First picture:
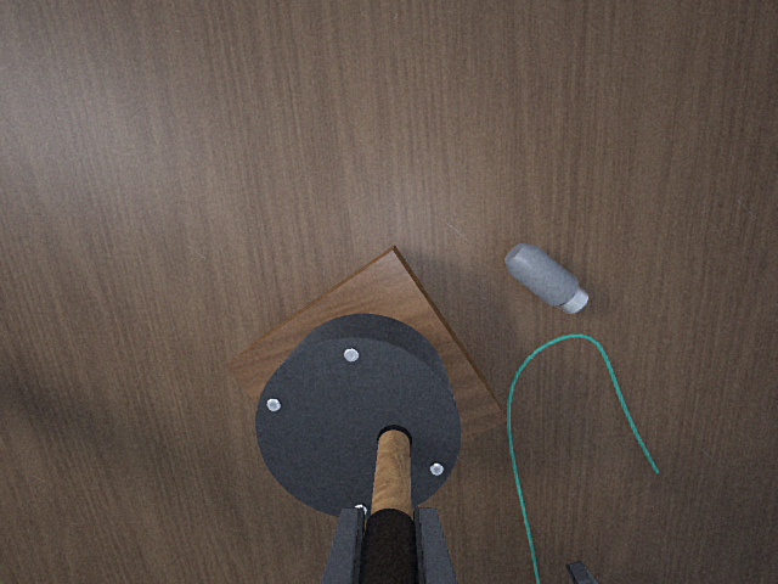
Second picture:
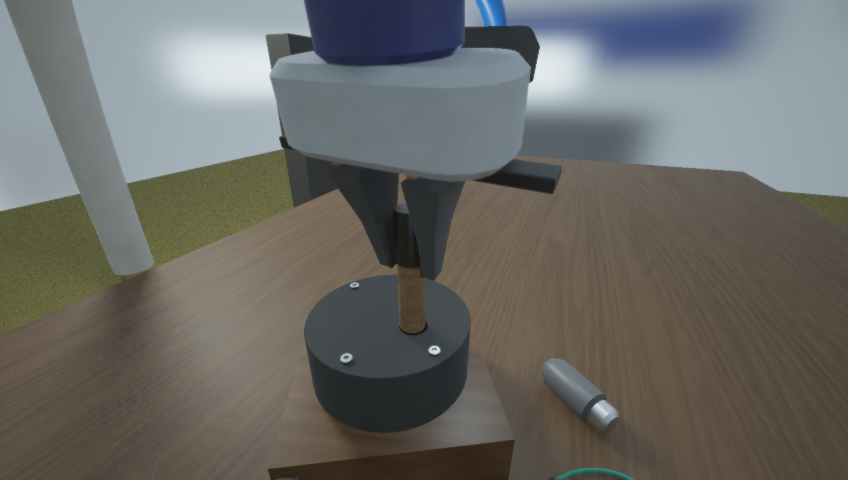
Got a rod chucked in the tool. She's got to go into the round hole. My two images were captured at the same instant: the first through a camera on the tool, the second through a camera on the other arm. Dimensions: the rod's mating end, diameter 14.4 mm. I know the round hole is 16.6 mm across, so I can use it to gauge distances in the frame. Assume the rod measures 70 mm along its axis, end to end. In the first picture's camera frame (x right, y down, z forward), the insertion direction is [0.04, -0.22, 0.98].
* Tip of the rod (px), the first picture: [394, 443]
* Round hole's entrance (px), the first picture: [394, 440]
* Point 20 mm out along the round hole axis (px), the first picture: [393, 473]
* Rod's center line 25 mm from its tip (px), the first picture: [392, 488]
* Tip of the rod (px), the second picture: [412, 324]
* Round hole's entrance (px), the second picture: [413, 325]
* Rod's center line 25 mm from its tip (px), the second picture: [411, 287]
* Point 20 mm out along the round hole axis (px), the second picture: [413, 296]
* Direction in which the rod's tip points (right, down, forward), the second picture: [0.00, 0.91, 0.41]
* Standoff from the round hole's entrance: 1.2 mm
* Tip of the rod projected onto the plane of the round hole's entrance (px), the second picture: [412, 326]
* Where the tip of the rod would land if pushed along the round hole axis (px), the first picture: [394, 442]

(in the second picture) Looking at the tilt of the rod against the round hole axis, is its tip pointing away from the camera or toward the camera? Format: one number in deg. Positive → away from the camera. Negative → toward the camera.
0
